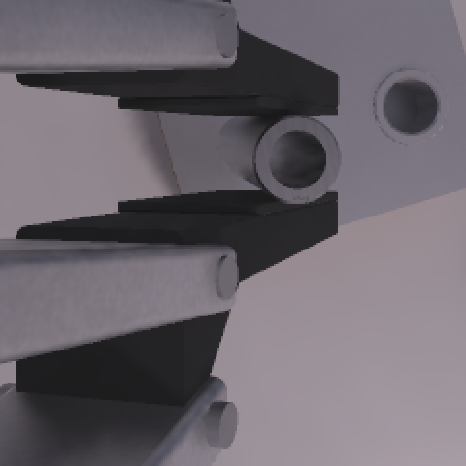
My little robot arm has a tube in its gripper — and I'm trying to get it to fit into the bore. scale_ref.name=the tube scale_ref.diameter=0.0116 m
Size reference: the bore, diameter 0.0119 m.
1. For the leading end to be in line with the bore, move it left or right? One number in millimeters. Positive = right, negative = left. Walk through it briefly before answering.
Leading end at (247, 144), bore at (411, 106)
Gap along the axis ≈ 16.7 mm
Pushed straight in, it lands at (242, 145)
Its miss has a component of 168.9 px left
Scale that way ≈ 4.66 px/mm
Offset = 168.9 / 4.66 = 36.2 mm
So: 36.2
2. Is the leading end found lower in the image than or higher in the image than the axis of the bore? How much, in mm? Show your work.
Leading end at (247, 144), bore at (411, 106)
Gap along the axis ≈ 16.7 mm
Pushed straight in, it lands at (242, 145)
Its miss has a component of 40.2 px down in the image
Scale that way ≈ 4.71 px/mm
Offset = 40.2 / 4.71 = 8.5 mm
So: lower, 8.5 mm
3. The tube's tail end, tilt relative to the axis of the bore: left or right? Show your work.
Leading end at (247, 144)
50 mm back along its center line: (291, 158)
If it were straight, that would be at (267, 142)
The difference has a component of 24.8 px right
At about 7.49 px/mm, that's 24.8 / 7.49 = 3.3 mm
Its tail end leans asin(3.3 / 50) = 4° that way, so its leading end points left
So: right
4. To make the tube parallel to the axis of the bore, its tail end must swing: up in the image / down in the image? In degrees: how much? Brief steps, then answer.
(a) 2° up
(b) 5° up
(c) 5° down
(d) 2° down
Leading end at (247, 144)
50 mm back along its center line: (291, 158)
If it were straight, that would be at (267, 142)
The difference has a component of 16.1 px down in the image
At about 7.49 px/mm, that's 16.1 / 7.49 = 2.1 mm
Its tail end leans asin(2.1 / 50) = 2° that way, so its leading end points up in the image
So: a
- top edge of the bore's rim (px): (411, 78)
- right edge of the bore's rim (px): (438, 106)
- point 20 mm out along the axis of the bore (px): (436, 100)
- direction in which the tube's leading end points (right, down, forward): [-0.24, -0.04, 0.97]
